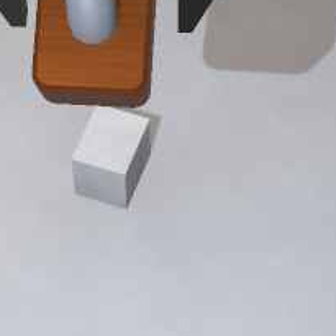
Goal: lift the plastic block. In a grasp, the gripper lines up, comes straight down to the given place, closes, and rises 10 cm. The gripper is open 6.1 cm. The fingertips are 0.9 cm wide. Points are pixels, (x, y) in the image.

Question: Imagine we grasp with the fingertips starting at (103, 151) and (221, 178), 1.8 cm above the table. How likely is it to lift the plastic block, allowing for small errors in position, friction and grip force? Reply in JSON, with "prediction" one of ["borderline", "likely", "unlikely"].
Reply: {"prediction": "unlikely"}
